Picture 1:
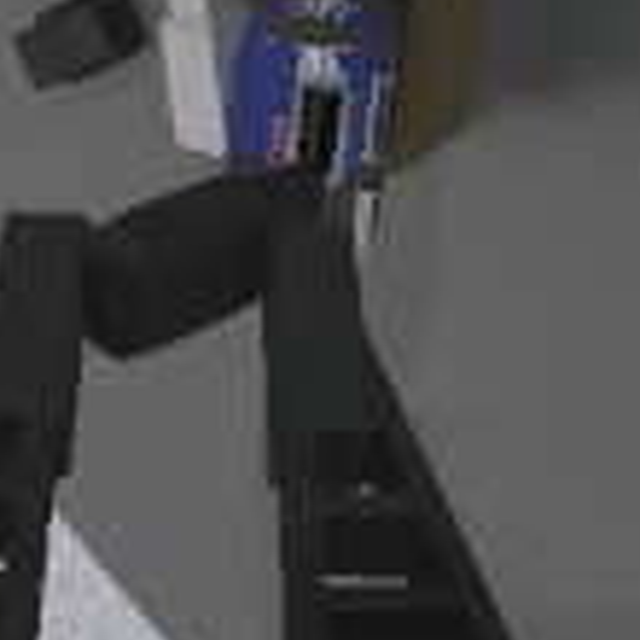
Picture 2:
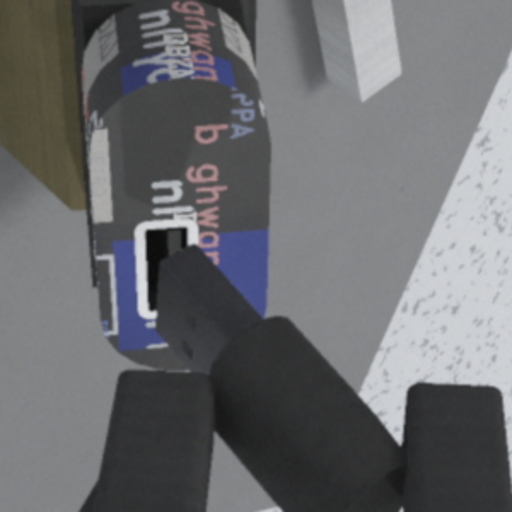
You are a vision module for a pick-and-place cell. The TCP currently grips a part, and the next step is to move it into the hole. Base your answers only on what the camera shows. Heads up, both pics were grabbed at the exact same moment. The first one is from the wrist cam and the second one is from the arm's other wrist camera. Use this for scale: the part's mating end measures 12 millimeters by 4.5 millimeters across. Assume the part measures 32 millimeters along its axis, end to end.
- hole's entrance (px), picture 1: [318, 132]
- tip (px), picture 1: [304, 211]
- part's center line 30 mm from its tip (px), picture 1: [124, 288]
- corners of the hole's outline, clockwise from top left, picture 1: [303, 85], [343, 91], [333, 177], [294, 170]
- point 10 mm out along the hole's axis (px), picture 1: [306, 180]
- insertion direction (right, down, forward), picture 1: [0.22, -0.50, 0.84]
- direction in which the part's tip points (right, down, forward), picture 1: [0.67, -0.18, 0.72]
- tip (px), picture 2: [173, 286]
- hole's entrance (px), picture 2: [167, 269]
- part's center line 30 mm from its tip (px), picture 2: [361, 501]
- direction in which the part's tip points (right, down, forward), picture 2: [-0.62, -0.65, 0.44]
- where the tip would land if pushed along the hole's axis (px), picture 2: [166, 231]
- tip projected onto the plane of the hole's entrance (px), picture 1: [314, 169]
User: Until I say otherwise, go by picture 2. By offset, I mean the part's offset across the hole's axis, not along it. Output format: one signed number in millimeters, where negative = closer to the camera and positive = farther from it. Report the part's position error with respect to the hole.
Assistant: -5
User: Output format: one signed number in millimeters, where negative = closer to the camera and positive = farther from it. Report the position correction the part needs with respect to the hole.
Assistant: 5
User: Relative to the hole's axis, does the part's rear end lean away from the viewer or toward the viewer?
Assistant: away
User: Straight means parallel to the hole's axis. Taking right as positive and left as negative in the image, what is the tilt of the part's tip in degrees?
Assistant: -29.0°
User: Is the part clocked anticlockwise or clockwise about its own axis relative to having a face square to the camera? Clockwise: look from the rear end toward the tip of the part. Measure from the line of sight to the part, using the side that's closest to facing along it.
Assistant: clockwise
